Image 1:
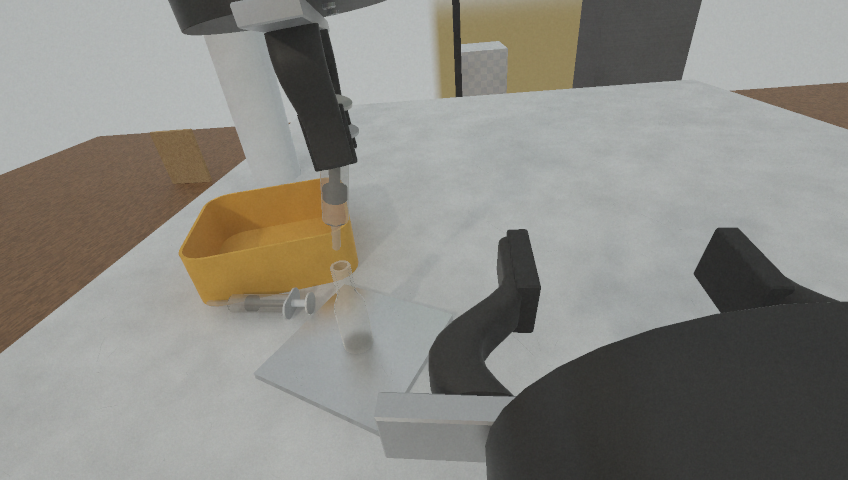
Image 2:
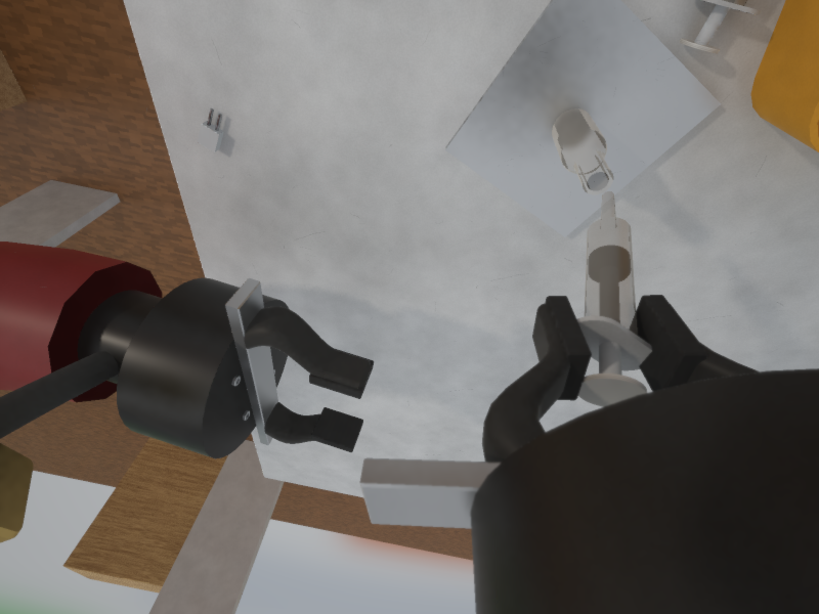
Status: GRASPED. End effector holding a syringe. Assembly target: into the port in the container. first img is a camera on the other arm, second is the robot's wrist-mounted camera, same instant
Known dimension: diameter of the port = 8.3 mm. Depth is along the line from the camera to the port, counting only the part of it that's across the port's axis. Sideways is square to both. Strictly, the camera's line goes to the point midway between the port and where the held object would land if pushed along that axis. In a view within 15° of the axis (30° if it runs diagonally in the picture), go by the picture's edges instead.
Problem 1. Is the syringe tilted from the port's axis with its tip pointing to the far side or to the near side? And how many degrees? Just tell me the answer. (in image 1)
11 degrees to the far side

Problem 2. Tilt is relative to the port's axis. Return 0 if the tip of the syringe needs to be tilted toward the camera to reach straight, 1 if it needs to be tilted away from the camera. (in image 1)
0

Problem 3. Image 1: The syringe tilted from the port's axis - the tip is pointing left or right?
Left

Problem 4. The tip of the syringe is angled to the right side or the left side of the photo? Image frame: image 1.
It is angled to the left side.
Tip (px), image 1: (336, 247)
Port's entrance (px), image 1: (340, 266)
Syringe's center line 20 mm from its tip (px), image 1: (335, 220)
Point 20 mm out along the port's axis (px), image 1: (333, 237)
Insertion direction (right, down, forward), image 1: [0.08, 0.85, 0.53]
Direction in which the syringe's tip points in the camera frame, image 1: [-0.13, 0.77, 0.63]
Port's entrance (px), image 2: (597, 181)
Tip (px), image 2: (608, 195)
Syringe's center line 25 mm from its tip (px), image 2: (608, 239)
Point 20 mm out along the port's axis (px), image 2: (609, 205)
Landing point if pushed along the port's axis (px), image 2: (601, 182)
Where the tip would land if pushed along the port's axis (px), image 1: (340, 264)

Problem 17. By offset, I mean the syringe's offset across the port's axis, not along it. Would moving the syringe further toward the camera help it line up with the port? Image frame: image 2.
Yes

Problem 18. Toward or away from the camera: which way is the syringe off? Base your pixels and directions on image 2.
Away from the camera
